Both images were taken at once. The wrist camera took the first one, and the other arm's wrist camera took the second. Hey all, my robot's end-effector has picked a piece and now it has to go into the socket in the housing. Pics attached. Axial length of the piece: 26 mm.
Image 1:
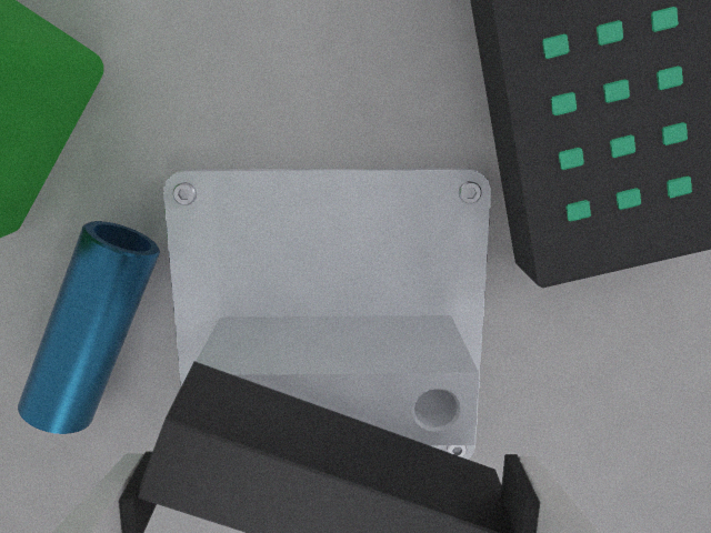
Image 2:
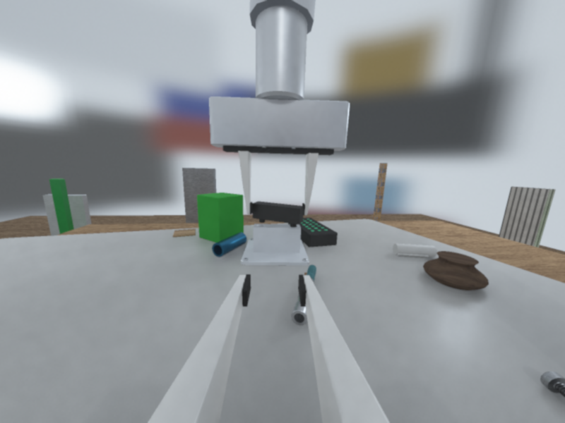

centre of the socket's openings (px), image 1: (334, 411)
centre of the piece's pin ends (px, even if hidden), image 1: (335, 431)
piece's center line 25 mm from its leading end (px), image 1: (333, 515)
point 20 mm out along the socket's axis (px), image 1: (333, 466)
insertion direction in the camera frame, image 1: [-0.02, -0.28, 0.96]
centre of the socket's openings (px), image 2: (277, 225)
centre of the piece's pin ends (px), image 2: (277, 224)
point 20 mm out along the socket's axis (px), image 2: (277, 211)
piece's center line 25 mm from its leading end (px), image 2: (277, 205)
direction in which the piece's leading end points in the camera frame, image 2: [-0.03, 0.97, 0.24]
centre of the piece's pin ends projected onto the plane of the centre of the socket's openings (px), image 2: (277, 226)
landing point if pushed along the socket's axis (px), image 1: (335, 423)
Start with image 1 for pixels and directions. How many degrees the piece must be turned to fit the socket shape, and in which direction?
23.2° counterclockwise
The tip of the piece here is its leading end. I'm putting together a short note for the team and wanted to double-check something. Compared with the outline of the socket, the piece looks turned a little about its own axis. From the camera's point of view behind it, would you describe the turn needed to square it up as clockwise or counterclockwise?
Counterclockwise
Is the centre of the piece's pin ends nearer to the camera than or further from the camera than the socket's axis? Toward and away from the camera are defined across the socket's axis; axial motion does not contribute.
further
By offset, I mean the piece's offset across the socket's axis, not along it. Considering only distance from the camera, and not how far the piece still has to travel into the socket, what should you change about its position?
Move it closer to the camera
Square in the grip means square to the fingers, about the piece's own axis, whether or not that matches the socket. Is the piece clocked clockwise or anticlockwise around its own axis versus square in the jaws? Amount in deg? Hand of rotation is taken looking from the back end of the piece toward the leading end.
clockwise, 21.9°
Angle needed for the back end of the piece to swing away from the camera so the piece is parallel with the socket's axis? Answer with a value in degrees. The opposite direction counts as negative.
-2.6
